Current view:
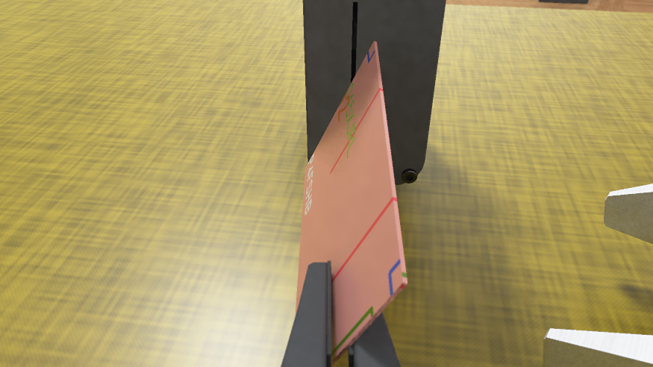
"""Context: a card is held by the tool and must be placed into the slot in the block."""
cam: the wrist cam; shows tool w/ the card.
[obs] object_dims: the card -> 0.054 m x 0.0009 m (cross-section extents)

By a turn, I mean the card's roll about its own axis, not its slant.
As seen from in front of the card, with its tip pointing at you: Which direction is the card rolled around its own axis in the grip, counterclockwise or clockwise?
counterclockwise

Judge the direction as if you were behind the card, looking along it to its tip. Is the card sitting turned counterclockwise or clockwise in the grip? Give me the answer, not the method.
clockwise

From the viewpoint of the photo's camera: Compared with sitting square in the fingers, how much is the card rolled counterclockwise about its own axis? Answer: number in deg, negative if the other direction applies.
-24
